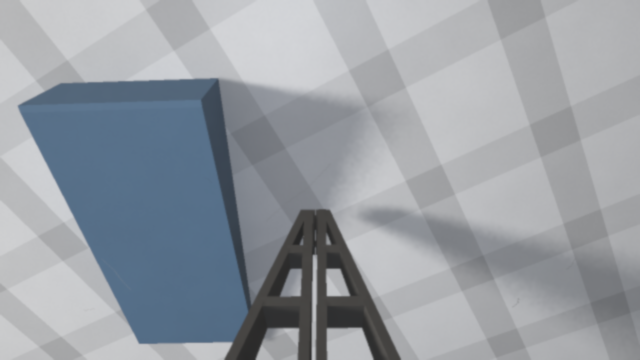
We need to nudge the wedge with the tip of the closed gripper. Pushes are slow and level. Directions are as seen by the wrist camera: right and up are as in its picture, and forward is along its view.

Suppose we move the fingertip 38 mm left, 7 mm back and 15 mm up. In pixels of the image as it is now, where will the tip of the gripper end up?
[195, 169]

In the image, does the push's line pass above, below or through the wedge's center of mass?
Above it

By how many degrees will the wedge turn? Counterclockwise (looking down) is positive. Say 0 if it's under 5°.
14

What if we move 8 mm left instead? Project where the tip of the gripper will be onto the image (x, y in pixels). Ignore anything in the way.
[292, 214]
